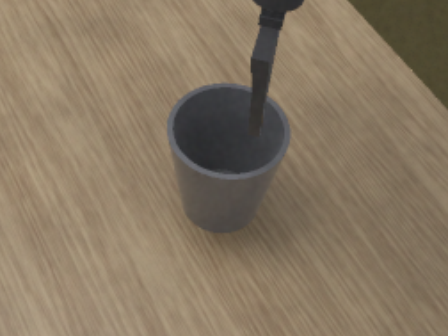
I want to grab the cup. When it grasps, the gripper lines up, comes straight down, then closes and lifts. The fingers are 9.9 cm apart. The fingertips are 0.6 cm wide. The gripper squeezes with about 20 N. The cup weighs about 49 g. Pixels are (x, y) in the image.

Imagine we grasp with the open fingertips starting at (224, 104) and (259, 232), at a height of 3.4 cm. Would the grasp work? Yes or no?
Yes
